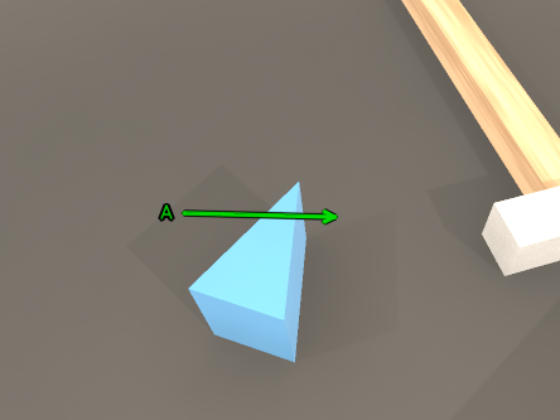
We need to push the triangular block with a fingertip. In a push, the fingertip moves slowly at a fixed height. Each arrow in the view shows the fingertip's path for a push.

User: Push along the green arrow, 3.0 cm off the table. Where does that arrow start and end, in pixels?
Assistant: From (184, 213) to (334, 216)

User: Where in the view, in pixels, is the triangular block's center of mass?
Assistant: (266, 285)

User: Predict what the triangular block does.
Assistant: It slides, and turns clockwise by about 35° (seen from above).
